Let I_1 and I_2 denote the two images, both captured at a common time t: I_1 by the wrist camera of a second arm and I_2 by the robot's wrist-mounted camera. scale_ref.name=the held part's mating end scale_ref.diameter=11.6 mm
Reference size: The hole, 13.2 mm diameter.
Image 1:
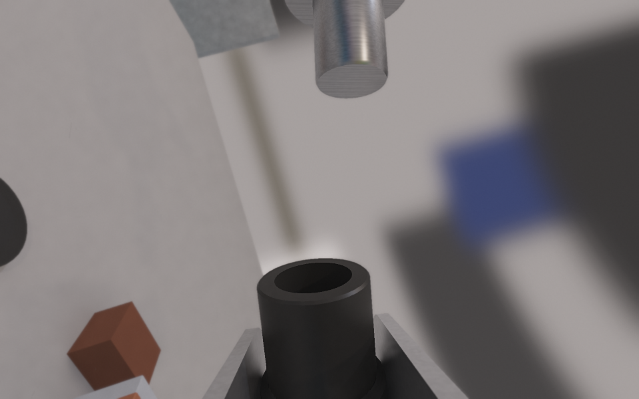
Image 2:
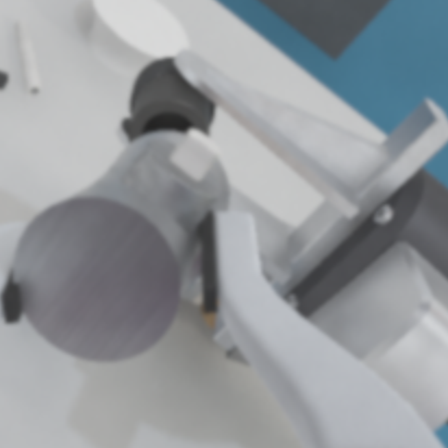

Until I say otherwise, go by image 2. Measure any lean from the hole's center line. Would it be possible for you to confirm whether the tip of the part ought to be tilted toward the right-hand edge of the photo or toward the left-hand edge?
It ought to be tilted toward the left-hand edge.
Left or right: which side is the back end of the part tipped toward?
Left
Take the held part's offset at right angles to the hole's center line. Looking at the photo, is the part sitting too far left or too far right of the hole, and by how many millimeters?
Too far right, 4.4 mm
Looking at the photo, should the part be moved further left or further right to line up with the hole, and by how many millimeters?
Further left, 4.4 mm
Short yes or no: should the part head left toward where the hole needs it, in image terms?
Yes
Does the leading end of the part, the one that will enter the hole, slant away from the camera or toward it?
away
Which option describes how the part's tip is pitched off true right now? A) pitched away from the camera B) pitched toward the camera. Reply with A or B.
A
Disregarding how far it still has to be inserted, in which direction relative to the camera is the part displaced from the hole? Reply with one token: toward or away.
toward
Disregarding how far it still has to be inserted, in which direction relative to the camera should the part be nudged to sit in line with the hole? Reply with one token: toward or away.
away
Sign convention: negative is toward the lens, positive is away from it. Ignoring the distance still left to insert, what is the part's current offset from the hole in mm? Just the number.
-8.0
